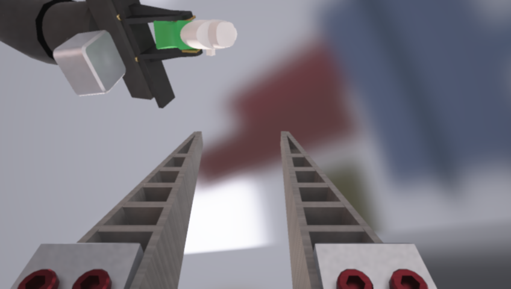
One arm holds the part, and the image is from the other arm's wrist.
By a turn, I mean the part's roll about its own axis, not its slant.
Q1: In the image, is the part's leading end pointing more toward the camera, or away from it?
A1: Toward
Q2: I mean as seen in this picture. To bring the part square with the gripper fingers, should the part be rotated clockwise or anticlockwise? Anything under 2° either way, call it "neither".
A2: Anticlockwise
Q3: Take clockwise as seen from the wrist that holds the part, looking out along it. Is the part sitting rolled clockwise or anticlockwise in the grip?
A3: Anticlockwise
